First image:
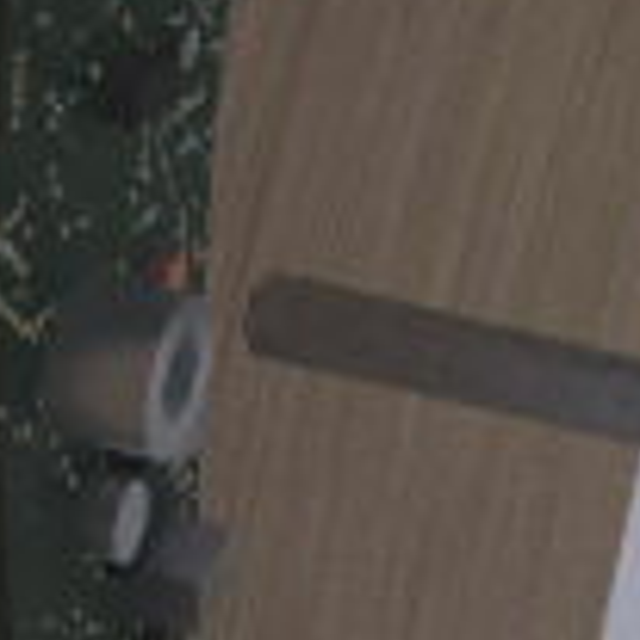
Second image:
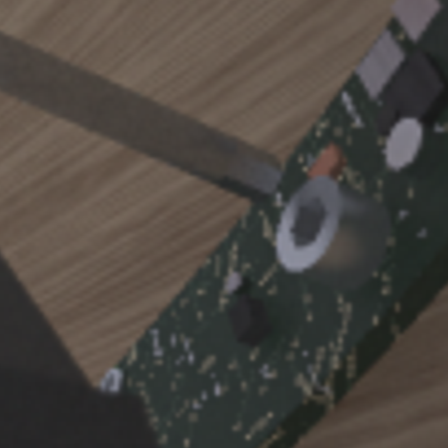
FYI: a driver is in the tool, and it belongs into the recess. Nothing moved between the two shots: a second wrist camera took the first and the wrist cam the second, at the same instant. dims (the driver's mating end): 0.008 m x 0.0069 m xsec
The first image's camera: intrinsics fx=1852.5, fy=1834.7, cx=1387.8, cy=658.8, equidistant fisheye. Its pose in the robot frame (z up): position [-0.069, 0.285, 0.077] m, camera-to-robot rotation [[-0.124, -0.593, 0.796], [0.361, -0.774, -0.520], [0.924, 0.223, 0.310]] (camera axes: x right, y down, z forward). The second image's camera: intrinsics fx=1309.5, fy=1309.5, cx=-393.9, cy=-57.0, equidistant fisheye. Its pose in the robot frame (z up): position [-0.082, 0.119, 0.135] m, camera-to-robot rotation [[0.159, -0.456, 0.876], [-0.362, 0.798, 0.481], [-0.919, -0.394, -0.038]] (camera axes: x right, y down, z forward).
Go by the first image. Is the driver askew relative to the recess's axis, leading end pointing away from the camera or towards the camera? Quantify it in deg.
0.0°

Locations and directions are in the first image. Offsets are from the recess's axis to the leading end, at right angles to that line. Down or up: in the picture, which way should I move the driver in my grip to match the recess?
down

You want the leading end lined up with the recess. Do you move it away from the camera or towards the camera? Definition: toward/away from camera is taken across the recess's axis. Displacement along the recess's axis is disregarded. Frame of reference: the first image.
towards

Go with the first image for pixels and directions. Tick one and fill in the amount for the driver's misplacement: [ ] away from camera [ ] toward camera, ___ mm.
Away from camera, 8.3 mm
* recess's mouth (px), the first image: [180, 377]
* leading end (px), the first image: [257, 311]
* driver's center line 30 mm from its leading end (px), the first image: [558, 382]
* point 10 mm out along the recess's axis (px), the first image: [280, 401]
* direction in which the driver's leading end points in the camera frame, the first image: [-0.92, -0.22, -0.31]
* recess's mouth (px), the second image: [308, 223]
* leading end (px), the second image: [269, 180]
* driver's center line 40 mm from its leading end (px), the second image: [59, 87]
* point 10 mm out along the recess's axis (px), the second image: [258, 201]
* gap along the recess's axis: 3.0 mm
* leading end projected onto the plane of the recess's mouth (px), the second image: [283, 187]
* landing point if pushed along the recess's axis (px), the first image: [228, 305]

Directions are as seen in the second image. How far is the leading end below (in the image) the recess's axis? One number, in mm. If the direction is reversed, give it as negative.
-3.4

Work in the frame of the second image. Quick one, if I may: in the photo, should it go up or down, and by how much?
Down, 3.4 mm
